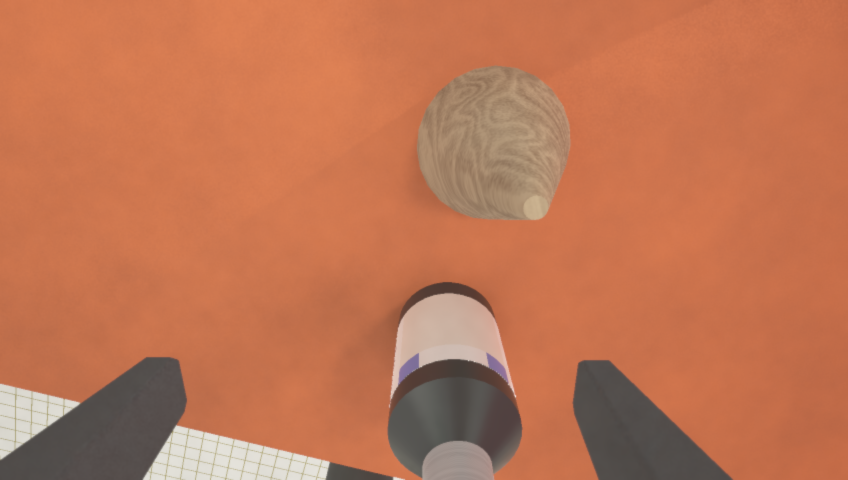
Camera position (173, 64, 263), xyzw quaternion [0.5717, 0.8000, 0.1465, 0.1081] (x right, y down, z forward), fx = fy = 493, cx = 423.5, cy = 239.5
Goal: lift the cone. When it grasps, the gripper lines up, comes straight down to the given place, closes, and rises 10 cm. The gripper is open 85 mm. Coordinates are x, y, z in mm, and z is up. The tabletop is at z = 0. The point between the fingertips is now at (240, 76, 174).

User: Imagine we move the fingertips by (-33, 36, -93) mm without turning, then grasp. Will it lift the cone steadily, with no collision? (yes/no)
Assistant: yes

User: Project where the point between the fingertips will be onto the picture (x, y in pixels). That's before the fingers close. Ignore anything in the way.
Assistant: (517, 185)

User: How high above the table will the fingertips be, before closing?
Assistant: 81 mm

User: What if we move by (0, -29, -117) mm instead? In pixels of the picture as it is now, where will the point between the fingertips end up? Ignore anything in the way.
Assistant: (339, 193)
